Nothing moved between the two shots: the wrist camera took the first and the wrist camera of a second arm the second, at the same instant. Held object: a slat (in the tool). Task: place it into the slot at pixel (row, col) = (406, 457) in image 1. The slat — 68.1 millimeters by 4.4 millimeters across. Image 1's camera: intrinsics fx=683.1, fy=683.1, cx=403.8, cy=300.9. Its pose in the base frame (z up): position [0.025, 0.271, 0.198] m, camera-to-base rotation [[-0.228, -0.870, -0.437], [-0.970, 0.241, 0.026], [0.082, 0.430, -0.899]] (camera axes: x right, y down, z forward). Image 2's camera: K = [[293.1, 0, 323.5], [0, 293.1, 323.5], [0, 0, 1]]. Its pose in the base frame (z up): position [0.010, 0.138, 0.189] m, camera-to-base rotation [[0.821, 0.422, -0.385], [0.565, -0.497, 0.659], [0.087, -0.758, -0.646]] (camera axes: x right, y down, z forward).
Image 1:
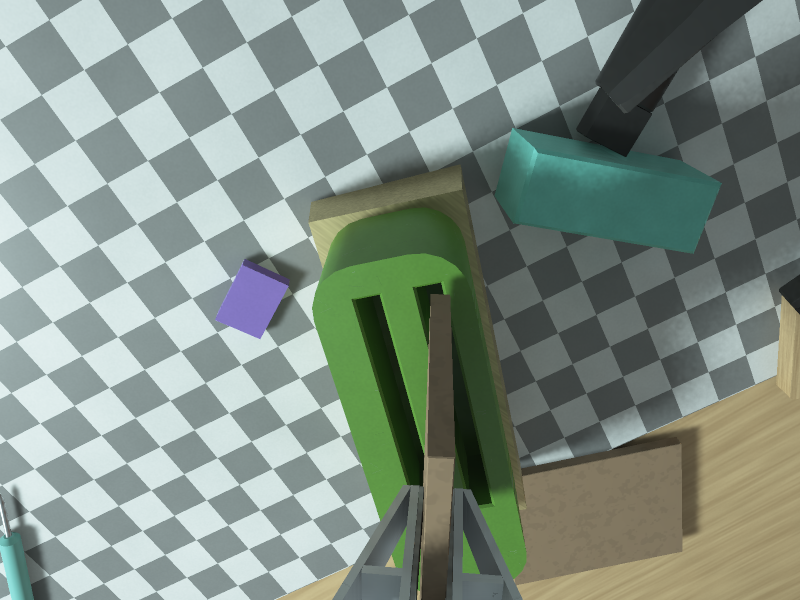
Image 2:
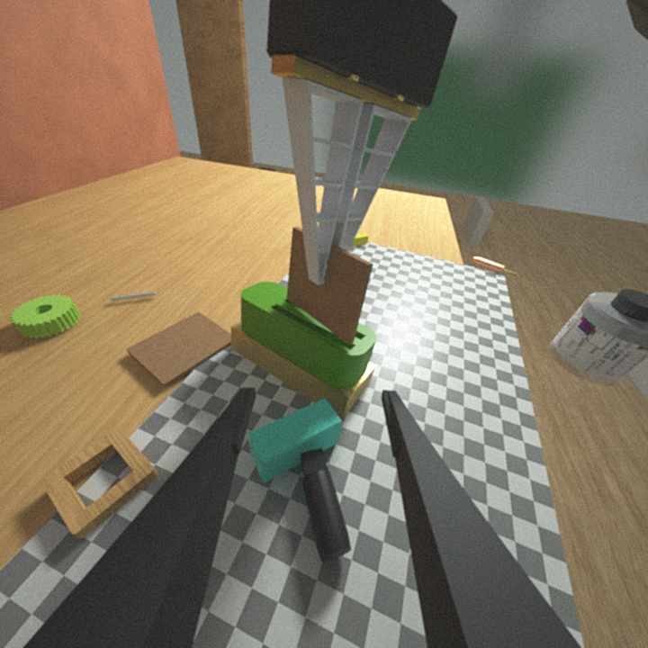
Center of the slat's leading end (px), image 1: [434, 413]
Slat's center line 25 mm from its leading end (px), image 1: [434, 484]
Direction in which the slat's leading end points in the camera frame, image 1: [0.04, -0.48, 0.88]
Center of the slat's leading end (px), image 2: [317, 318]
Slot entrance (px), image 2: [310, 324]
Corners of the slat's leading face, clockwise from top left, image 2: [286, 298], [291, 297], [353, 342], [349, 344]
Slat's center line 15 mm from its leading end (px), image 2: [320, 300]
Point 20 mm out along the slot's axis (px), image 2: [314, 300]
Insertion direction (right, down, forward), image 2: [-0.15, 0.81, 0.57]
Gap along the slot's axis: 3 mm
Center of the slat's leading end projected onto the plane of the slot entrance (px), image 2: [316, 322]
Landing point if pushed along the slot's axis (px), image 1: [434, 405]
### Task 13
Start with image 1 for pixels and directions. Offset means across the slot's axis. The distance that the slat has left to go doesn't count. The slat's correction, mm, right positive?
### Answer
6 mm
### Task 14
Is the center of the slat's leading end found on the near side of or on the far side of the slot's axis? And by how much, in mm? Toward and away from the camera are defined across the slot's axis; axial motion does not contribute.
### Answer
0 mm
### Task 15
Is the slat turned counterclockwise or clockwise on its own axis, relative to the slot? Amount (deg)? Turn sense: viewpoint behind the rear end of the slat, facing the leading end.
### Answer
14° clockwise
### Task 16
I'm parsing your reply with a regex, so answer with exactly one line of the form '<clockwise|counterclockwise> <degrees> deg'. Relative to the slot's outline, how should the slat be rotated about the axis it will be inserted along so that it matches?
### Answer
counterclockwise 14 deg
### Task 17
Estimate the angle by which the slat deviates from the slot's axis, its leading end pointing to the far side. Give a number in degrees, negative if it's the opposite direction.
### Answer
-1
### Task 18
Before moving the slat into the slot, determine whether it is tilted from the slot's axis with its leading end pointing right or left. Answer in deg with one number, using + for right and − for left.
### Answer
1
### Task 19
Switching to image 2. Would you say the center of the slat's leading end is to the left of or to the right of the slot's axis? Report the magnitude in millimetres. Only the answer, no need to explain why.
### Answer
4 mm right
